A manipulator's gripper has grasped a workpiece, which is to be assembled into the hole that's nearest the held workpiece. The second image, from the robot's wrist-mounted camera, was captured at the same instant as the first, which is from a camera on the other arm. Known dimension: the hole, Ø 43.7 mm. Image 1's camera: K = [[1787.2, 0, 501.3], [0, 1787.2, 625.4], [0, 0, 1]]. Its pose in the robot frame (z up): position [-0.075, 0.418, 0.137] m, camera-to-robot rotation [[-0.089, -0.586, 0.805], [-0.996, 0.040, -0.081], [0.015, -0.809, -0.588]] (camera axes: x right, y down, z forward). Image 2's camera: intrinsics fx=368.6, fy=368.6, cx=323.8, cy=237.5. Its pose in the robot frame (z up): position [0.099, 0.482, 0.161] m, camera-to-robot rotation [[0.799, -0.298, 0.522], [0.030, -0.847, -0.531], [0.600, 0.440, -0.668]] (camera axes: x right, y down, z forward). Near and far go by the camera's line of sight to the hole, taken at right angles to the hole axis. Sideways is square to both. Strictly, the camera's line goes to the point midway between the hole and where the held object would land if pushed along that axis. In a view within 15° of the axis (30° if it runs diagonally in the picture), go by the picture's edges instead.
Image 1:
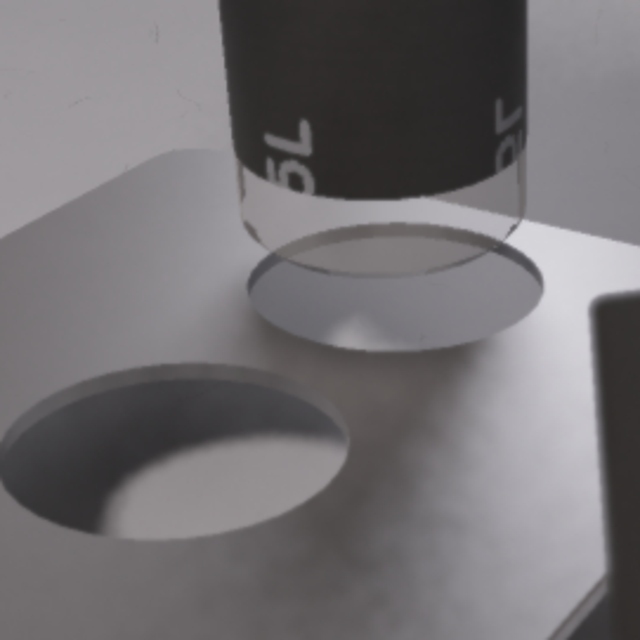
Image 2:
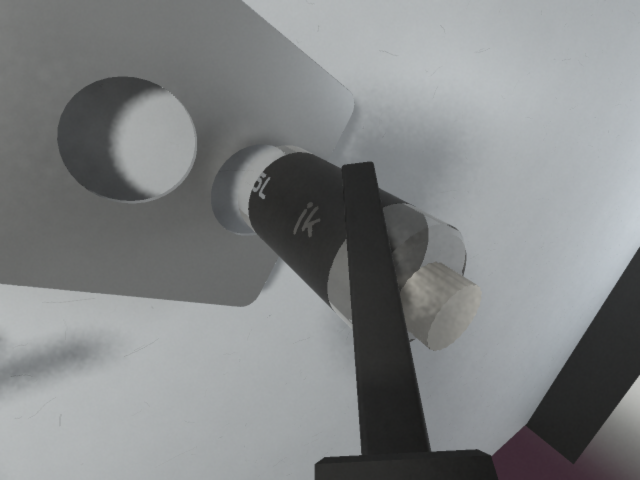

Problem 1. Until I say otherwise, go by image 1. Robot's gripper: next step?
Tilt the workpiece's rear end 3° away from the viewer, pivoting on its leading end. Move the workpiece 2 mm to the right and 8 mm toward the viewer. Then guide it straight in.
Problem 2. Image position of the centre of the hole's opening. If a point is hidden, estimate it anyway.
[396, 282]
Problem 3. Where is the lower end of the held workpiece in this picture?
[384, 217]
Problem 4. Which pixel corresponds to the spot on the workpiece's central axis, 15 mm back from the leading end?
[379, 121]
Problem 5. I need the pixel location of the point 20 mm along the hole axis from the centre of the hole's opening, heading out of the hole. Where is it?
[393, 151]
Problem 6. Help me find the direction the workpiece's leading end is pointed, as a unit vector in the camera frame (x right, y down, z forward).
[0.00, 0.78, 0.63]
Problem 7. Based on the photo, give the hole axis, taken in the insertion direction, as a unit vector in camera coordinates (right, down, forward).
[-0.01, 0.81, 0.59]
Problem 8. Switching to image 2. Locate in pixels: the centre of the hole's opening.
[257, 192]
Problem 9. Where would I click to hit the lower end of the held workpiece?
[280, 190]
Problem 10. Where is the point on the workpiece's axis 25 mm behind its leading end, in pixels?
[309, 212]
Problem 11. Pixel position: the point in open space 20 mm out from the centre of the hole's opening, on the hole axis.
[280, 209]
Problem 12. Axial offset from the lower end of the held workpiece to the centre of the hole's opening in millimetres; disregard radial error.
7 mm
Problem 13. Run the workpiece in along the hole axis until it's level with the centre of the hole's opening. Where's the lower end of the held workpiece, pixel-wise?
[272, 185]
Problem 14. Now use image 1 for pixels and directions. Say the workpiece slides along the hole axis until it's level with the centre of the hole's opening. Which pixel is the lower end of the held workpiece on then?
[385, 259]
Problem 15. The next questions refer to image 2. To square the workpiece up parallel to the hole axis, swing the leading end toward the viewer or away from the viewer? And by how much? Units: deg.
3° toward
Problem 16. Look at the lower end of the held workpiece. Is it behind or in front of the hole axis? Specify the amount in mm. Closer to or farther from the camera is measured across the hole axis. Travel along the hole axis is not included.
5 mm behind
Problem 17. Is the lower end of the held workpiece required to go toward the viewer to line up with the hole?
yes
